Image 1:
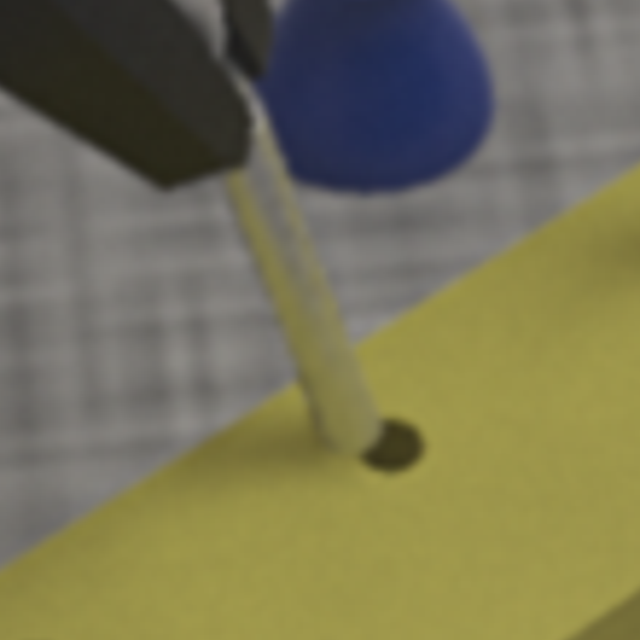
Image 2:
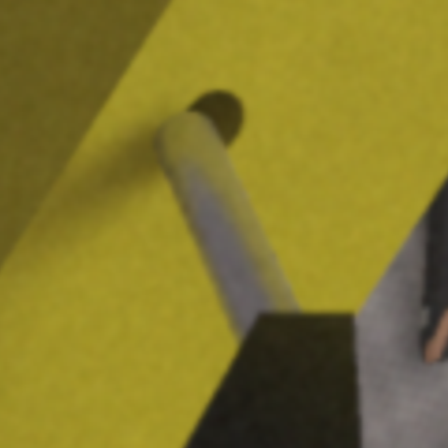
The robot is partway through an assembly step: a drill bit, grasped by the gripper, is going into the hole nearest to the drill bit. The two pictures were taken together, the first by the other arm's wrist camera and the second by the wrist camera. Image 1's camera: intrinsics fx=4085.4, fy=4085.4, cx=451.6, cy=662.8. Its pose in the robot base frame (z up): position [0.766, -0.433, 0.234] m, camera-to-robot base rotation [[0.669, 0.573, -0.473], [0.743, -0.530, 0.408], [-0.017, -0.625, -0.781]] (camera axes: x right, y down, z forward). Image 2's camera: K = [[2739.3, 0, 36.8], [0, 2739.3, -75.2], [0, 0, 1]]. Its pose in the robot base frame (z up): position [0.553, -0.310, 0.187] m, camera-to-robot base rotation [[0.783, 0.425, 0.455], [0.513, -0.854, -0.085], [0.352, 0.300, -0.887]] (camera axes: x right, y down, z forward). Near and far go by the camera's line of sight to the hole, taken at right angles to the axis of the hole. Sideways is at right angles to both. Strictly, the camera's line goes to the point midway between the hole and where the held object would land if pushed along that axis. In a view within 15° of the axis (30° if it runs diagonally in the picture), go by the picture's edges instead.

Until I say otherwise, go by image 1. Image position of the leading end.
[353, 434]

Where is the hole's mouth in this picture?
[389, 444]

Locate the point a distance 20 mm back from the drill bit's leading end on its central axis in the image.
[264, 211]

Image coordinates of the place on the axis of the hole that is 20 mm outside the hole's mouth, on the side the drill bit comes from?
[397, 223]

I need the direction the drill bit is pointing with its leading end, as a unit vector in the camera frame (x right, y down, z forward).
[0.23, 0.58, 0.78]

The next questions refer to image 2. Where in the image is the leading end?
[184, 137]

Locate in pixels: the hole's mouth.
[213, 123]

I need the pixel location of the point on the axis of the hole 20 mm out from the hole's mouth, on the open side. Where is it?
[390, 274]

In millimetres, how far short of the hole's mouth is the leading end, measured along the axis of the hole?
0.6 mm

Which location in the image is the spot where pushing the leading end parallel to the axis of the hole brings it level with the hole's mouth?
[179, 134]

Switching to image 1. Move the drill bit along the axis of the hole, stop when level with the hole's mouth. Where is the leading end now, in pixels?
[353, 439]

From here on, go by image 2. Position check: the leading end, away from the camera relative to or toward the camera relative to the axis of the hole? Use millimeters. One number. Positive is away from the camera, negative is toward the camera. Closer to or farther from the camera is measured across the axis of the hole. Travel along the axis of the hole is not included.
-1.4

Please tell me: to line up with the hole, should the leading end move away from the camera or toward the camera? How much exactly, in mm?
1.4 mm away

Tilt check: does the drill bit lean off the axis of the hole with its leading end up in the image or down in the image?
Up

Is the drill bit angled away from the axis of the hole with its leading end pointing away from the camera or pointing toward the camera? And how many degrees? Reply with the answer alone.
9° away

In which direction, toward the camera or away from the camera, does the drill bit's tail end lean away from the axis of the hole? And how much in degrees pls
9° toward
